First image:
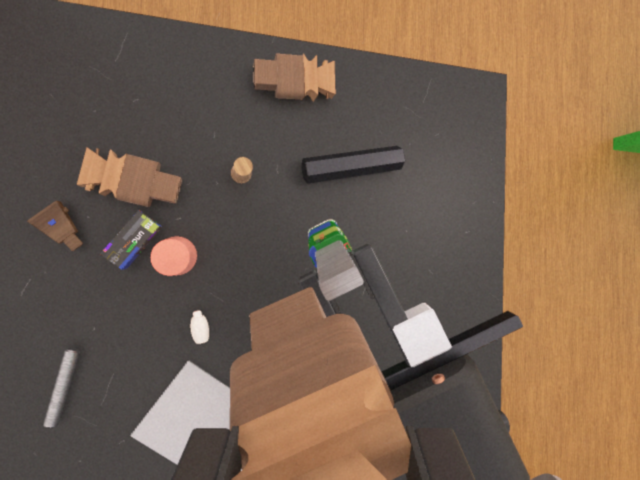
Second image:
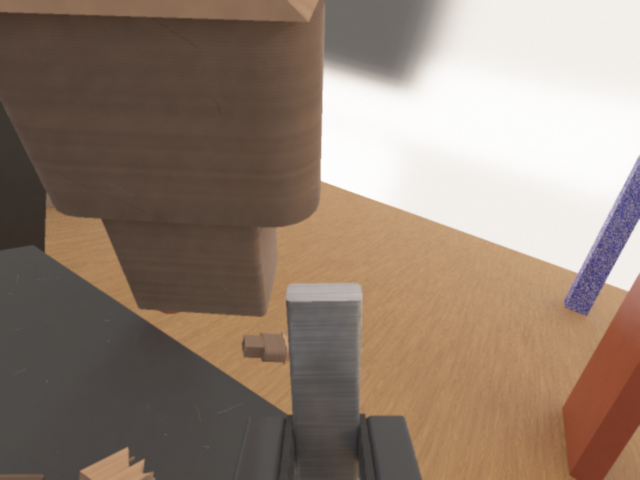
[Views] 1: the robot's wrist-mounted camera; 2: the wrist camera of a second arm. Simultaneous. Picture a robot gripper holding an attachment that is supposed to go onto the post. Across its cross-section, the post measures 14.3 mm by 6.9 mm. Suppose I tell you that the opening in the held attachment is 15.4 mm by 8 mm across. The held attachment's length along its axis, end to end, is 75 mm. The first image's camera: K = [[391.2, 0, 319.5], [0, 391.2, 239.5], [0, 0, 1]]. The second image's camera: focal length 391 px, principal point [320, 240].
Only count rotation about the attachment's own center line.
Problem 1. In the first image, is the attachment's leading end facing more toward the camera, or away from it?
away
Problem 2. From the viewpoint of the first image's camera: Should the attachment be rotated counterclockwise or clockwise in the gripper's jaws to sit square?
clockwise
